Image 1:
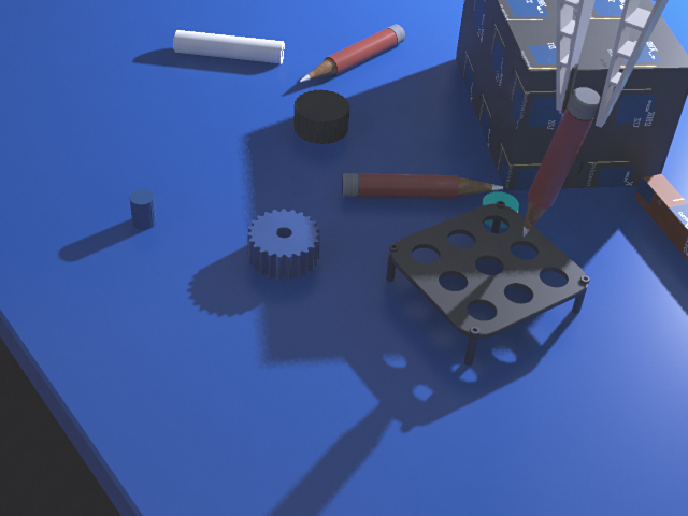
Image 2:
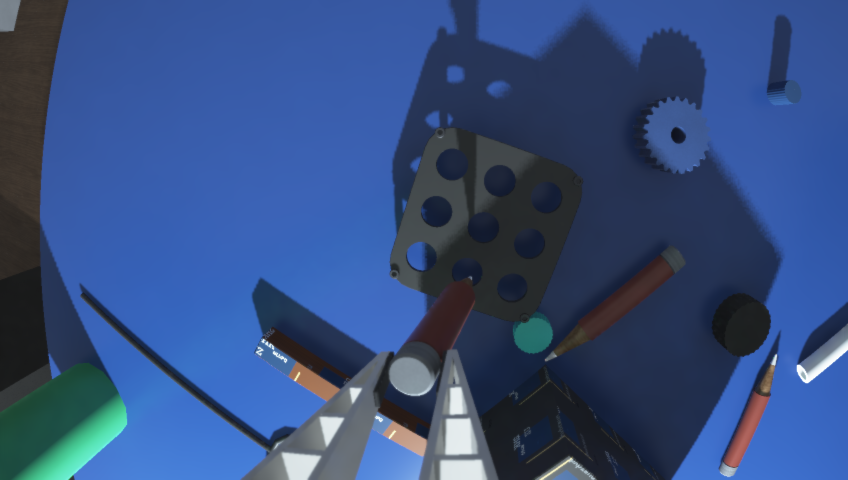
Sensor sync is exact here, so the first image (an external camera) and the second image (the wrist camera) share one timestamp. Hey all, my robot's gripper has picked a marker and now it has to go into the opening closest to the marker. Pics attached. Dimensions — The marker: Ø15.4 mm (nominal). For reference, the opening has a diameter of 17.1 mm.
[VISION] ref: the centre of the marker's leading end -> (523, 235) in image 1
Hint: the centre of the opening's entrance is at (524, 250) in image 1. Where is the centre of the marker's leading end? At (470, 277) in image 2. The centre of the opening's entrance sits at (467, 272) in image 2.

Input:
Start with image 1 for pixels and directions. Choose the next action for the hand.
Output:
Swing the marker's rear end 8° left and 3° farther from the camera, pivoting on its leading end. Shift the marker 2.2 mm right. Then push it straight in.
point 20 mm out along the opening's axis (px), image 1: (530, 224)
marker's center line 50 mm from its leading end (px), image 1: (551, 174)
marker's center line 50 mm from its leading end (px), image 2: (450, 311)
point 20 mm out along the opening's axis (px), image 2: (466, 283)
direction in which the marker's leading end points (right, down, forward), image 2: [0.27, -0.21, 0.94]
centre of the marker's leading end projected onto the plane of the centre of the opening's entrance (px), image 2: (471, 271)
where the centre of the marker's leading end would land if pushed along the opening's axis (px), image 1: (520, 249)
